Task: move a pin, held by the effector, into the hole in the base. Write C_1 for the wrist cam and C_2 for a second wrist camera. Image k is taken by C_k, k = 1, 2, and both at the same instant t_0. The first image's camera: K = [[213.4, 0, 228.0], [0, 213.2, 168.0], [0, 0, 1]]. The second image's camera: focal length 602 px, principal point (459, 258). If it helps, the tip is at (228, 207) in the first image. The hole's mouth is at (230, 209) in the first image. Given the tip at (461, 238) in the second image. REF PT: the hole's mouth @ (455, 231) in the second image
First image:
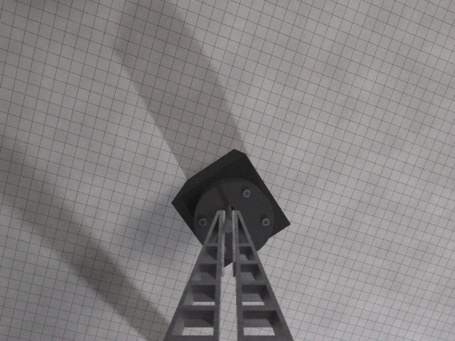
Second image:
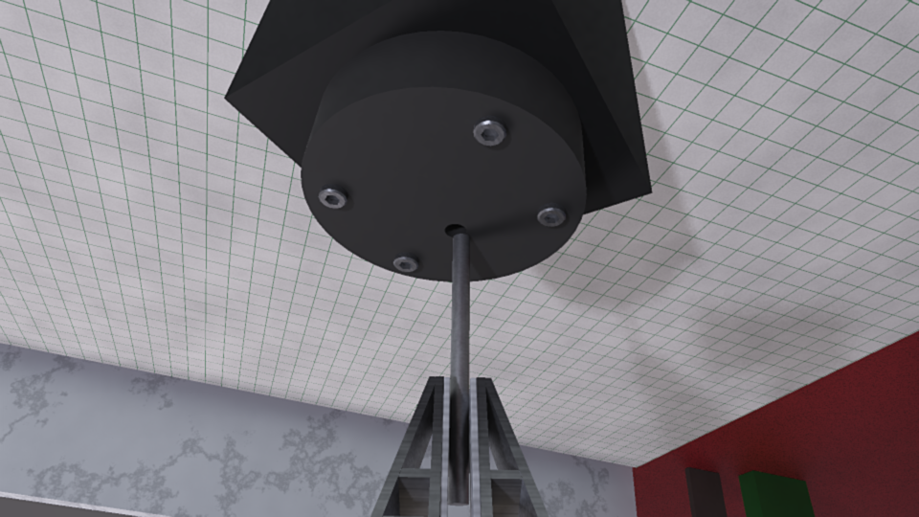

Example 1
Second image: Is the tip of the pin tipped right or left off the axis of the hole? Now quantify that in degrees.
left, 4°
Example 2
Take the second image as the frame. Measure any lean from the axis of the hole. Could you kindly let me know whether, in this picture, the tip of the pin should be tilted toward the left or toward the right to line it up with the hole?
The tip should be tilted toward the right.
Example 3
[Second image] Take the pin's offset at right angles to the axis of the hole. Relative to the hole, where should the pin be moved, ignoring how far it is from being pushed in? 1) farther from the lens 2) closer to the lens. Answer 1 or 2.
2
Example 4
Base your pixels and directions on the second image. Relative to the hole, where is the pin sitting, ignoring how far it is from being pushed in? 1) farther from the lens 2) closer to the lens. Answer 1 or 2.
1
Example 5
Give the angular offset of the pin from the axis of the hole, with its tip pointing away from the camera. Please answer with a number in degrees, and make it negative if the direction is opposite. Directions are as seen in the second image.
-8
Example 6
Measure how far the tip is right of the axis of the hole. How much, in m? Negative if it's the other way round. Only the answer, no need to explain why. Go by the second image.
+0.0017
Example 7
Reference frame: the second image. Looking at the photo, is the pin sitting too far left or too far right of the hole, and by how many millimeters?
Too far right, 1.7 mm
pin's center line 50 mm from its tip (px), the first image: (228, 222)
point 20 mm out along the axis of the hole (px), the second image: (449, 297)
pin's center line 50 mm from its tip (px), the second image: (459, 436)
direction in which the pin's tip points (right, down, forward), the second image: [0.01, -0.88, 0.48]
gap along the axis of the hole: 0.0005 m
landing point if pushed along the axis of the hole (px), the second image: (461, 236)
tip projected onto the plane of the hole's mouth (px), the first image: (228, 207)
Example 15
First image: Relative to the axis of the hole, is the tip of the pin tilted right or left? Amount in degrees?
right, 2°
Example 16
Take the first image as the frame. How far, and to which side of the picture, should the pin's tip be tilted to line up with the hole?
2° to the left
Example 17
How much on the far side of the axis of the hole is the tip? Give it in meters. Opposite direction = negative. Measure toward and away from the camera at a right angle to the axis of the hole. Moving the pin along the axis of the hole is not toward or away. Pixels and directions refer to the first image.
-0.0024
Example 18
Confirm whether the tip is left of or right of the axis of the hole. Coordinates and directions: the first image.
left
